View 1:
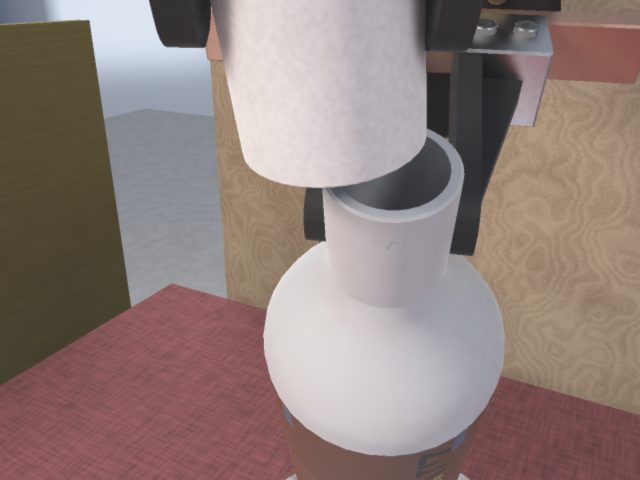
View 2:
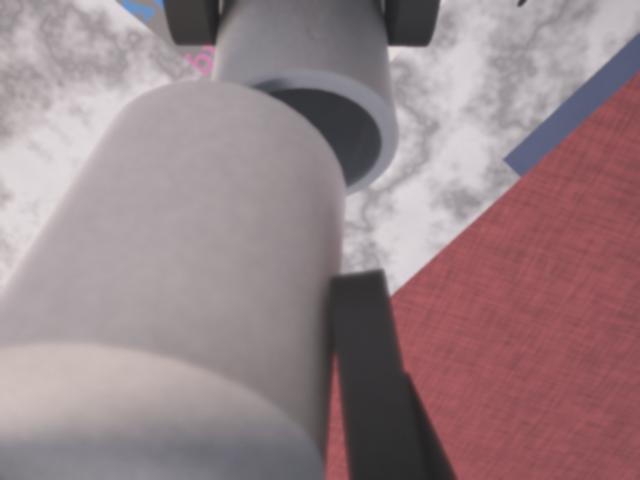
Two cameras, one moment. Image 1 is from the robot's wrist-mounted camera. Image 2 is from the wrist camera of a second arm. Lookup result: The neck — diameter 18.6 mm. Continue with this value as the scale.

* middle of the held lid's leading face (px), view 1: (333, 139)
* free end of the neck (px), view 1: (392, 166)
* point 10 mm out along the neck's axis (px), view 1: (395, 105)
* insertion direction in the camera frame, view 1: [0.05, 0.62, 0.78]
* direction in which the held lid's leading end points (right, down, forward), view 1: [0.11, 0.79, 0.60]
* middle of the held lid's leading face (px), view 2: (223, 192)
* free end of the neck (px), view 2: (302, 148)
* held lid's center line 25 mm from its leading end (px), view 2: (142, 439)
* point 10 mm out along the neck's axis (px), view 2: (303, 234)
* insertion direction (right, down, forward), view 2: [-0.02, -0.83, 0.56]
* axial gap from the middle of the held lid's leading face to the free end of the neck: 5 mm
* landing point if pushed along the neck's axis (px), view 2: (226, 154)
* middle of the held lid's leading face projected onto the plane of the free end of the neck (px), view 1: (334, 166)

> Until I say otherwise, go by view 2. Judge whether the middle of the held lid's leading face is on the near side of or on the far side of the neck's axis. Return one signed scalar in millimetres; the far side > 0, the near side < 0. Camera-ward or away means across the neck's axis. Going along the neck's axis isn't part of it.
1

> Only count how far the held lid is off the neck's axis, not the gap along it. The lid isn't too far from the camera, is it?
Yes, it is.

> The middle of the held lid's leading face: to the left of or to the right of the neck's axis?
left

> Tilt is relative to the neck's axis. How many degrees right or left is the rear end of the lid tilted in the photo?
7° left.

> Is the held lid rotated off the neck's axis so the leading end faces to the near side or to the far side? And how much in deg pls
far side, 13°

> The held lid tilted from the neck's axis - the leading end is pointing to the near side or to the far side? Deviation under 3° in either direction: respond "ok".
far side

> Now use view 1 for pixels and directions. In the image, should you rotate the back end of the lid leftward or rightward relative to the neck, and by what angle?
Rightward, 4°
